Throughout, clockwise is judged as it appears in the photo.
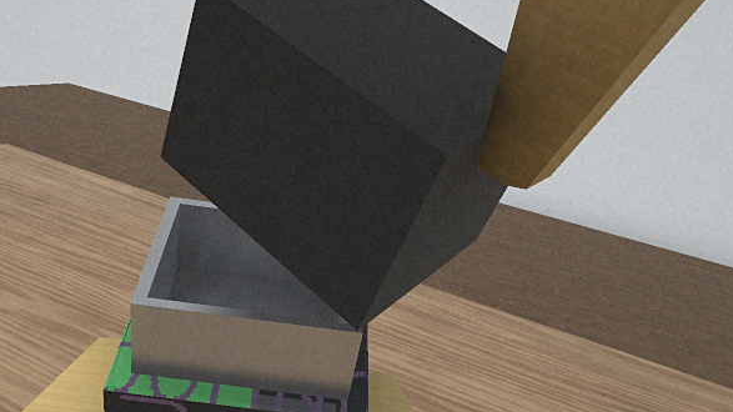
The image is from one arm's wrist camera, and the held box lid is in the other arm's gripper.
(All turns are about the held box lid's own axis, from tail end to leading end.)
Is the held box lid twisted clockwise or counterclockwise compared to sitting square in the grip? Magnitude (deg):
Counterclockwise, 8 degrees
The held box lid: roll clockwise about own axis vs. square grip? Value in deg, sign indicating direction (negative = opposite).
-8
